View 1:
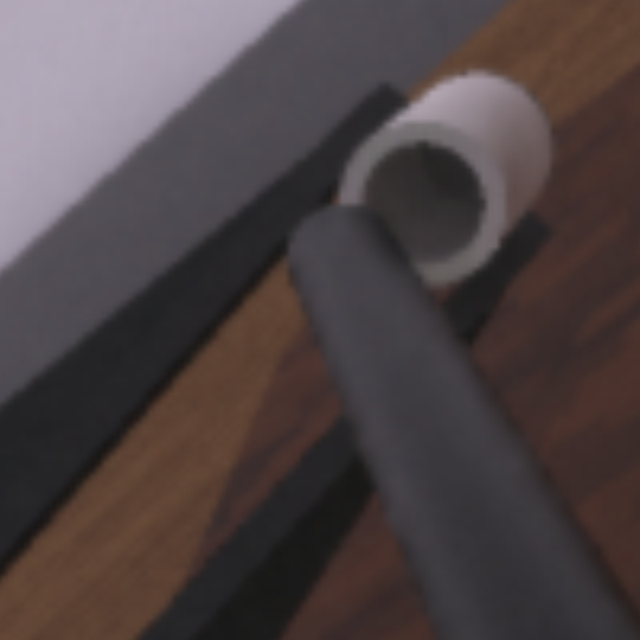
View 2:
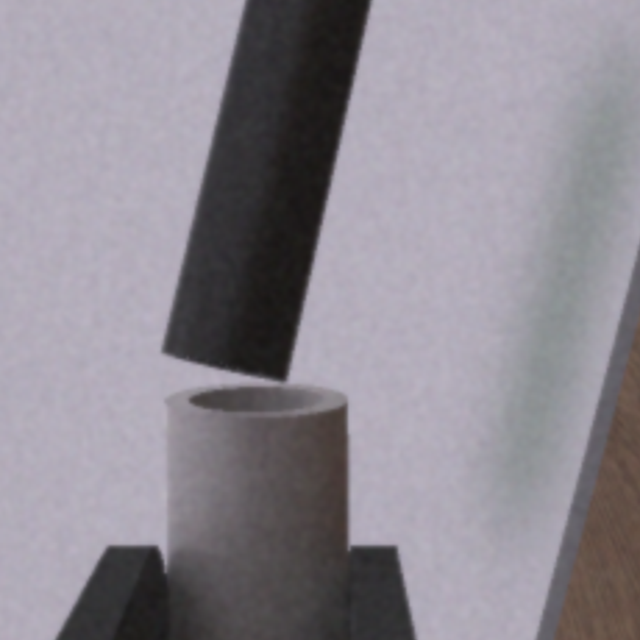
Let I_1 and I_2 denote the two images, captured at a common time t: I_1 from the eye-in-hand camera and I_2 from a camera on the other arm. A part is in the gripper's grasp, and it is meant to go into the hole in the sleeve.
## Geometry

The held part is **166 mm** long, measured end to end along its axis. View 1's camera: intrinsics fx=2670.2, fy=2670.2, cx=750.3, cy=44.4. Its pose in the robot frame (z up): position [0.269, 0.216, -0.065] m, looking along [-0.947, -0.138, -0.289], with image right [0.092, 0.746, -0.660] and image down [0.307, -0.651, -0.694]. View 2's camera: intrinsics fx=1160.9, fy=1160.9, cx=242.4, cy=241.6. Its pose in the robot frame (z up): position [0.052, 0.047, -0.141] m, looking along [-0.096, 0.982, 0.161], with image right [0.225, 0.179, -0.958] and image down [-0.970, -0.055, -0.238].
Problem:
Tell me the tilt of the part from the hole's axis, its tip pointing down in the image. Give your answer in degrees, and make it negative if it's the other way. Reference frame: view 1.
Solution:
1
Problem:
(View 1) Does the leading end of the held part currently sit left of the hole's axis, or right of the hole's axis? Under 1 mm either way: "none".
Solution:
Left
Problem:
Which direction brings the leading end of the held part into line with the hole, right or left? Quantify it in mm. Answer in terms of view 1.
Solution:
7.0 mm right
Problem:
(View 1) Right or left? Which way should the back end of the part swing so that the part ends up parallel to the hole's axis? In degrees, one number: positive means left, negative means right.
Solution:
18
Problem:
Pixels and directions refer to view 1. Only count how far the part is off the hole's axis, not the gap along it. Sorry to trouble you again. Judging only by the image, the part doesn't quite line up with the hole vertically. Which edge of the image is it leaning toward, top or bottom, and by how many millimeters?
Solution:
Bottom, 4.6 mm
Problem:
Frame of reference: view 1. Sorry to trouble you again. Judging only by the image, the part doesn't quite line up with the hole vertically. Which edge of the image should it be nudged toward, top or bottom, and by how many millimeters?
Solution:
Top, 4.6 mm
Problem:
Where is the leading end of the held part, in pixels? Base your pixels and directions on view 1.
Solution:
(342, 258)
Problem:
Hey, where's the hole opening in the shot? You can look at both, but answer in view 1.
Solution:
(423, 203)
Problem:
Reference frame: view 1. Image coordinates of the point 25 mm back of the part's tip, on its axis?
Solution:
(371, 313)
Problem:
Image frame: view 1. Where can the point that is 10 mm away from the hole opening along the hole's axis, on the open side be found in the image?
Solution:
(402, 224)
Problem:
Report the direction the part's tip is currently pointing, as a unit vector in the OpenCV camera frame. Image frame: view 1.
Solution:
[-0.25, -0.11, 0.96]
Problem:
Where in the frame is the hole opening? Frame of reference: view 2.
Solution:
(256, 398)
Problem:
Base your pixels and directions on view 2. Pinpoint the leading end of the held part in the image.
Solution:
(223, 367)
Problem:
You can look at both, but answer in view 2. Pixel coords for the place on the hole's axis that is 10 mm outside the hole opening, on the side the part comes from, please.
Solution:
(254, 285)
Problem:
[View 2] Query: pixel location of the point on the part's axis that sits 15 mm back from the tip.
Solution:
(264, 190)
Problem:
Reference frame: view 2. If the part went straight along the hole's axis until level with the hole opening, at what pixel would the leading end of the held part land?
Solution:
(224, 417)
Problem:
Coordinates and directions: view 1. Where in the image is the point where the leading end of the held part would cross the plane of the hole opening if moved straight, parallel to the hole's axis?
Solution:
(352, 249)
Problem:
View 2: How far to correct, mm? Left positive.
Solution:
-2.7 mm
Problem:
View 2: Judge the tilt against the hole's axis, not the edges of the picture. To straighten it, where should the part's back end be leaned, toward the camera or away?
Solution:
It should be leaned toward the camera.
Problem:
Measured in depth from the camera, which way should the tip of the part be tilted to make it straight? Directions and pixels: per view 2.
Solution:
Away from the camera
